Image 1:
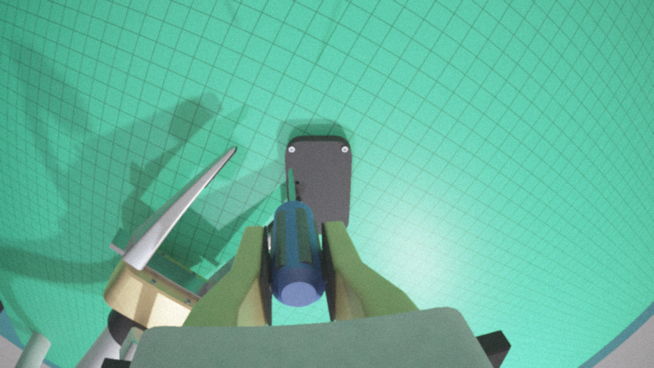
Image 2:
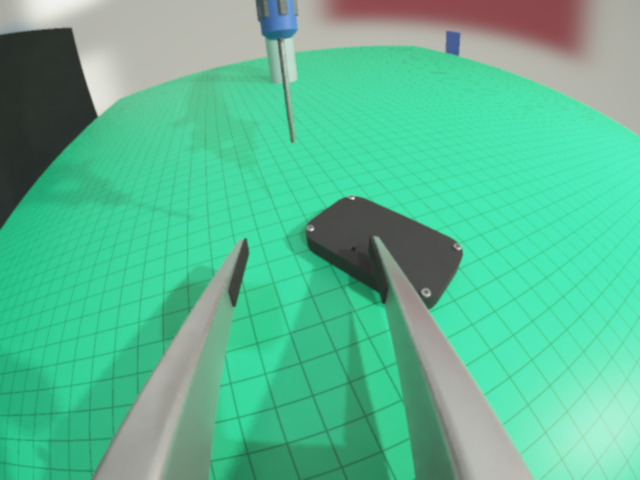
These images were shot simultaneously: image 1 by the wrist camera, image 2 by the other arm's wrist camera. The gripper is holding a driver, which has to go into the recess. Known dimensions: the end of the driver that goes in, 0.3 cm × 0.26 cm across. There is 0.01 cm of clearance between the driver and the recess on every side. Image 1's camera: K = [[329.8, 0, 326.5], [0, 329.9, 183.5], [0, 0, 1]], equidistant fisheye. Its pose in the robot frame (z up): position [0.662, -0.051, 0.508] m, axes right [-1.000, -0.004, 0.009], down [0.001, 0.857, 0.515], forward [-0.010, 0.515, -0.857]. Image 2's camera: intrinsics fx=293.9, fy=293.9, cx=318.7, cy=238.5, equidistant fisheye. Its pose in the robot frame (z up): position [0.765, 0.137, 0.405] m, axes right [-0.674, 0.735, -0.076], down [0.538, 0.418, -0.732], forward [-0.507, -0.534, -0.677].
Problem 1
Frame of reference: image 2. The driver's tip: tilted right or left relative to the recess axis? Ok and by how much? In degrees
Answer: right, 1°
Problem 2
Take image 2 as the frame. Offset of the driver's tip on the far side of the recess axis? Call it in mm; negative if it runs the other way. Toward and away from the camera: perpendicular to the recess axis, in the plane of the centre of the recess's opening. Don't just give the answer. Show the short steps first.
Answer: Image 2: tip at [293, 142], recess at [352, 248]
Image 1: tip at [290, 170], recess at [297, 182]
Let g be the gap along the axis, d the offset away from image 2's camera, and s the offset to the right in image 2
s ≈ -25.0 mm
In image 2 it looks 50.3 mm out along the axis: 0.71 g + 0.7 d + 0.08 s = 50.3
In image 1 it looks -6.1 mm out along the axis: 0.52 g - 0.69 d + 0.51 s = -6.1
Solving: g = 47.7 mm, d = 26.3 mm
=> 26.3
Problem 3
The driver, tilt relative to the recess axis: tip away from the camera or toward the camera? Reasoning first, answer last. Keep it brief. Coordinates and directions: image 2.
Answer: If it were straight, the driver would be seen about 67° from end-on
It's seen about 76° from end-on
Its back end leans 76 - 67 = 9° away from the camera, so its tip points toward the camera
=> toward
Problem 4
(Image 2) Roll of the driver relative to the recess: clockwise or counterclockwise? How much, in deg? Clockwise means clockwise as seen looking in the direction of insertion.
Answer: Hard to tell from this view: somewhere between 44° clockwise and 10° counterclockwise. A closer look or another angle would help.
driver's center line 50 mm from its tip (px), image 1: [293, 214]
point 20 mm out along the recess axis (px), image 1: [295, 197]
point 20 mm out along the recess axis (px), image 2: [353, 217]
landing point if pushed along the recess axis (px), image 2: [304, 219]
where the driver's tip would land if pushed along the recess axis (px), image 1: [297, 137]
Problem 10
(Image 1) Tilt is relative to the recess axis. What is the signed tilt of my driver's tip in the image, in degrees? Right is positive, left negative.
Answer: -5°
